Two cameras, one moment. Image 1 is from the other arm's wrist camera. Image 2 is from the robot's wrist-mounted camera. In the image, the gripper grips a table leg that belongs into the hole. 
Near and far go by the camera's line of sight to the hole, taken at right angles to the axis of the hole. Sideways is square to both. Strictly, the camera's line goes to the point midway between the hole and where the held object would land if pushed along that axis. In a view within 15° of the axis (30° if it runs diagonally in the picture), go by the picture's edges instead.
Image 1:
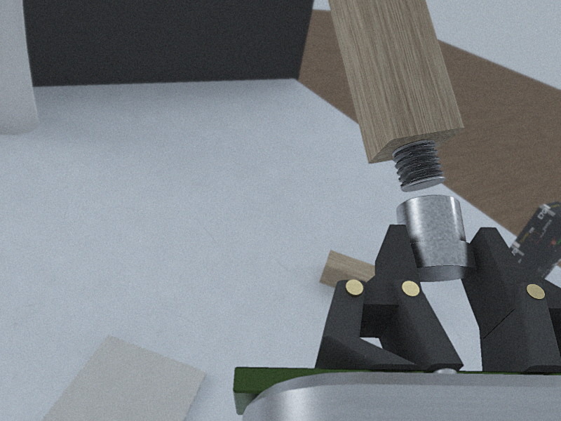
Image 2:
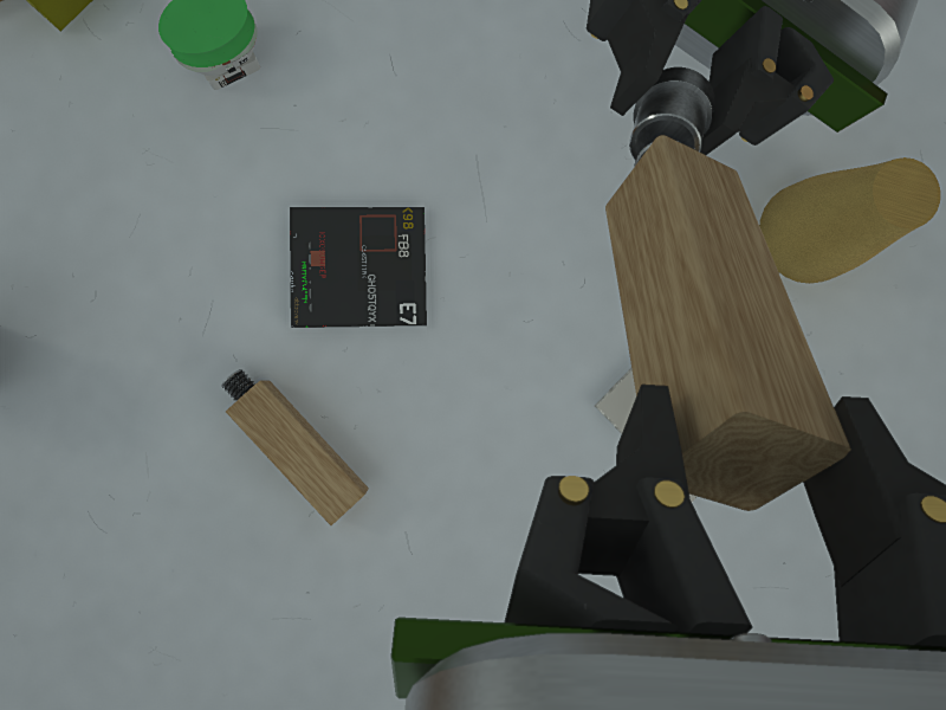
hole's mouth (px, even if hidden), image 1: (426, 206)
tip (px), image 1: (423, 186)
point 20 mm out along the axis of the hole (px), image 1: (420, 156)
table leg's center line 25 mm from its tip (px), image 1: (405, 121)
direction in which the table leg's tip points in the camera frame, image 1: [0.20, 0.96, -0.18]
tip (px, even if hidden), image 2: (661, 162)
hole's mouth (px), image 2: (664, 146)
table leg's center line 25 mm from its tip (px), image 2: (675, 213)
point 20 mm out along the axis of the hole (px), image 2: (654, 187)
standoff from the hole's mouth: 7.9 mm
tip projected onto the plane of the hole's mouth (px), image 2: (665, 146)
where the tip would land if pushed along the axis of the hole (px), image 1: (426, 206)
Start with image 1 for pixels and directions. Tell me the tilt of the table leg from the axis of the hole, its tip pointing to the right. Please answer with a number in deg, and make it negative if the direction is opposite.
7
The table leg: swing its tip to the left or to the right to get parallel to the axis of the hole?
left
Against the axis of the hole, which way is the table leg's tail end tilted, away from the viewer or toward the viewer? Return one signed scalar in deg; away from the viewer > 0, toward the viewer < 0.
-15
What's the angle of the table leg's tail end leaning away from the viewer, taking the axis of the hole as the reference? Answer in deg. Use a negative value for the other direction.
-15
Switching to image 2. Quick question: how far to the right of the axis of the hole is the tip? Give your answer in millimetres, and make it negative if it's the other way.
0.3
